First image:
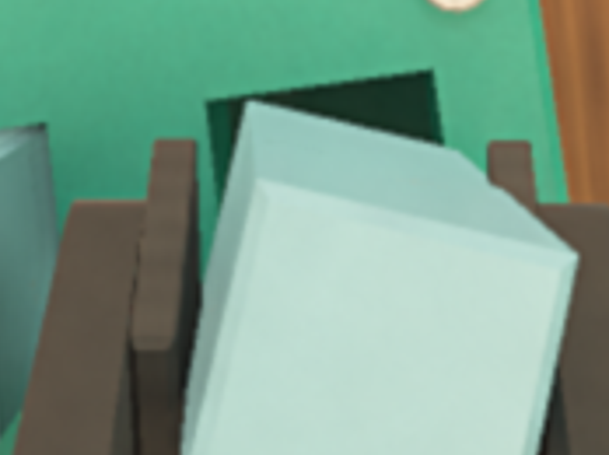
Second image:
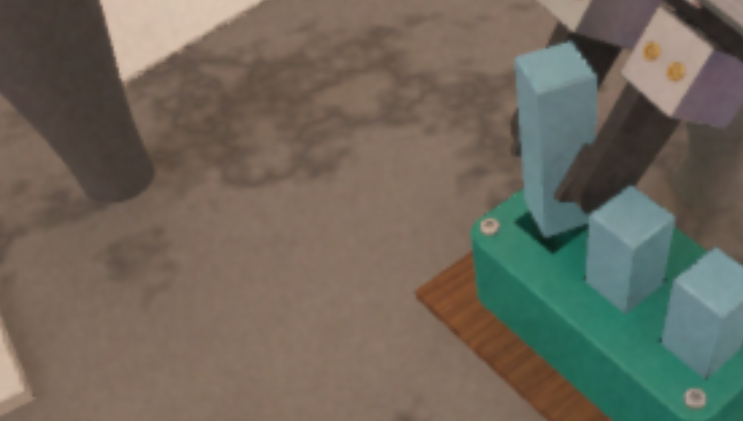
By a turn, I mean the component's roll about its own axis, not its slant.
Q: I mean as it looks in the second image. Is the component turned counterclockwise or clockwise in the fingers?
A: Clockwise
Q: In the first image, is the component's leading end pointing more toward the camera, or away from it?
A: Away
